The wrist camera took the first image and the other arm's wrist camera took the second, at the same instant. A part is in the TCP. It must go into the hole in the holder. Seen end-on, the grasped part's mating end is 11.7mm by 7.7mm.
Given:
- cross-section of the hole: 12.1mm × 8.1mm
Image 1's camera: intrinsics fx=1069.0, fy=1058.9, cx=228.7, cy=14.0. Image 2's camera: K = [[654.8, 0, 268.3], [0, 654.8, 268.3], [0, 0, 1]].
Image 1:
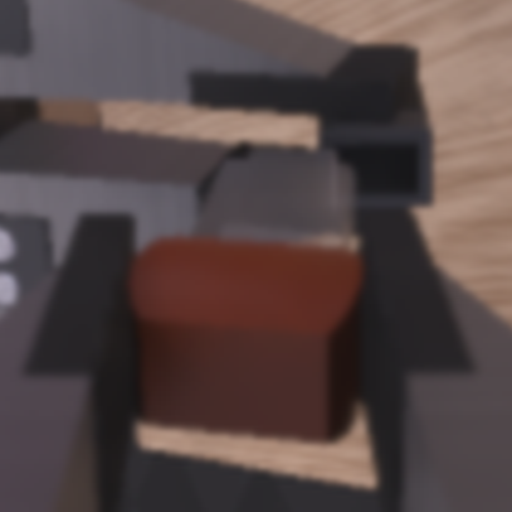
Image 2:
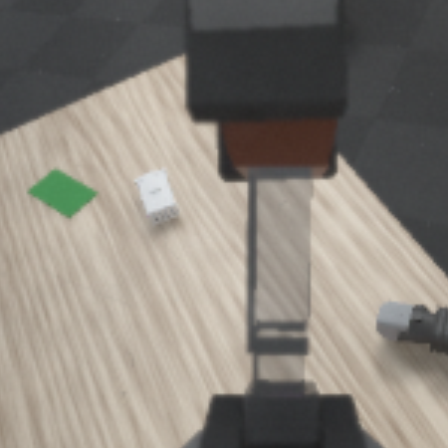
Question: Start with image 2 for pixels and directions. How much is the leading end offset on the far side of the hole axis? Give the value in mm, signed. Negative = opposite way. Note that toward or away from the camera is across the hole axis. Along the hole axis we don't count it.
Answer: -11.4

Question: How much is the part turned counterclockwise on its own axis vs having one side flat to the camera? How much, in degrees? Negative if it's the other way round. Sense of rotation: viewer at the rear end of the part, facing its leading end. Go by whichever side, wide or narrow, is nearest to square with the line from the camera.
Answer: -2

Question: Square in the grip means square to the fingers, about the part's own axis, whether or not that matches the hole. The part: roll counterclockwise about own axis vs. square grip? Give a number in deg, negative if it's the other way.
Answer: 0

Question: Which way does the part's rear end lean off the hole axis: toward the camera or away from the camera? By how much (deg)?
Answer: 5° toward
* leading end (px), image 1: (295, 172)
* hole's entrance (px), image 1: (375, 169)
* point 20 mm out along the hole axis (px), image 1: (382, 232)
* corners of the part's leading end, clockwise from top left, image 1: (255, 146), (334, 150), (334, 198), (256, 193)
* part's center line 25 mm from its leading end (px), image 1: (270, 257)
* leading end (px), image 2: (279, 388)
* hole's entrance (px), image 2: (281, 386)
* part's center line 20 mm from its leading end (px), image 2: (281, 257)
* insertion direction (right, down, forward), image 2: [0.01, 1.00, -0.04]
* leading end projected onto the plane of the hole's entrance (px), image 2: (279, 397)
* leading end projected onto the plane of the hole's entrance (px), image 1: (295, 168)

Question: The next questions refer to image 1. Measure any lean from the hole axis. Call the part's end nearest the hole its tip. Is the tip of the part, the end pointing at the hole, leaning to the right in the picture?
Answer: Yes
